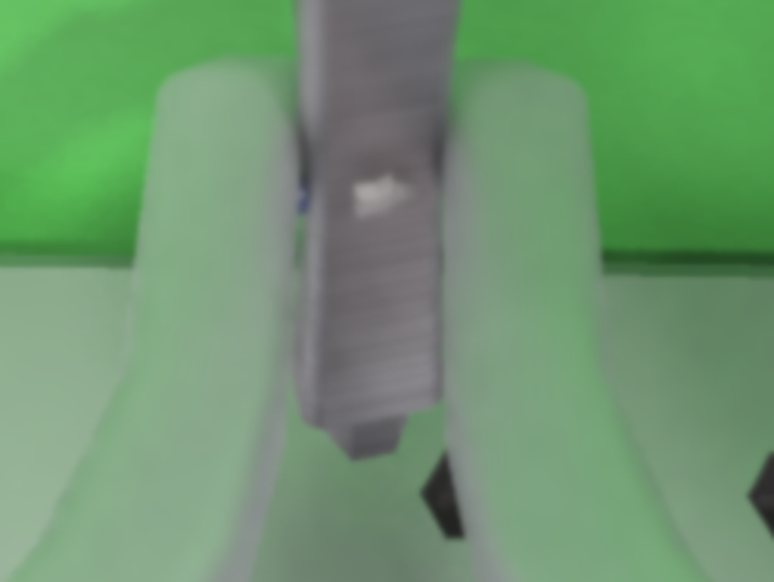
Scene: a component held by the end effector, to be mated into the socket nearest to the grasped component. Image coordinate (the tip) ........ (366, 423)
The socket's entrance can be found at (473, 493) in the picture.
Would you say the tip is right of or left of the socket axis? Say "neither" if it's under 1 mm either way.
left
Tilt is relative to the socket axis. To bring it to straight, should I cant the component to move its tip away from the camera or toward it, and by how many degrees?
Tip away from the camera, 2°
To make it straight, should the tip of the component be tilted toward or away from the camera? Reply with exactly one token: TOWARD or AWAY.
AWAY
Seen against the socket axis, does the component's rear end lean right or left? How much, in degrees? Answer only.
left, 1°
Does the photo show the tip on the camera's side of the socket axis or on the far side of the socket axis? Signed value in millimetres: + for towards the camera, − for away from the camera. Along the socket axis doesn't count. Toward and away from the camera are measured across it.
-0.2
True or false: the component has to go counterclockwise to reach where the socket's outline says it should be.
False.
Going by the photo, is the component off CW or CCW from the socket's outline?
It's off 12° CCW.
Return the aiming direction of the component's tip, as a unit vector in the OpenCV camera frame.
[-0.05, 0.66, 0.75]
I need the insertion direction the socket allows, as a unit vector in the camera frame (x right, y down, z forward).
[-0.06, 0.62, 0.78]
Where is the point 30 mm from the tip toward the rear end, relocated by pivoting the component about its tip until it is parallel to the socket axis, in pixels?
(382, 88)
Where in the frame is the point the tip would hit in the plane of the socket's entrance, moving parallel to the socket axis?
(363, 480)
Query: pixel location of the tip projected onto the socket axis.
(480, 437)
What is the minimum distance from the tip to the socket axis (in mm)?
4.9 mm
